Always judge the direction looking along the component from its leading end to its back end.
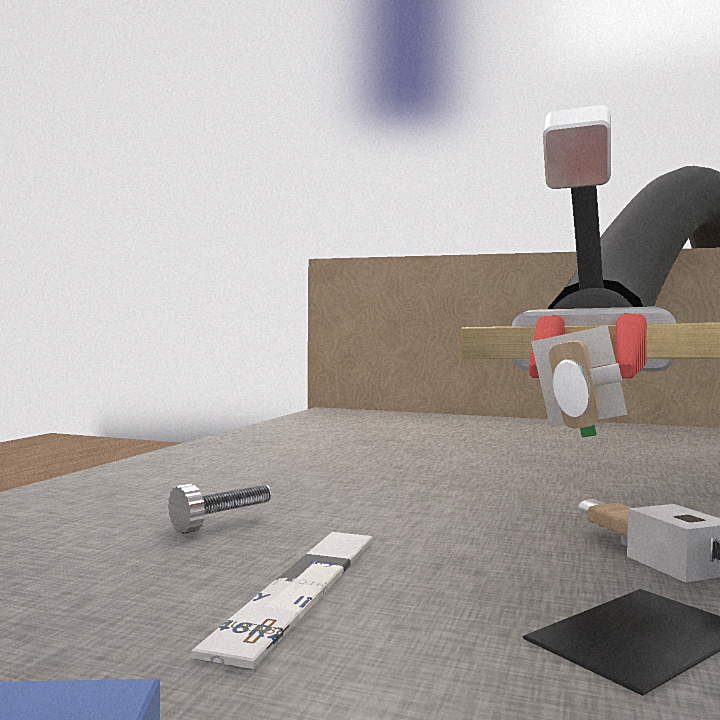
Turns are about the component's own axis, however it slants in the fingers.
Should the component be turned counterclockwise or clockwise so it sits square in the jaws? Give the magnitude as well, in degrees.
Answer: clockwise, 12°
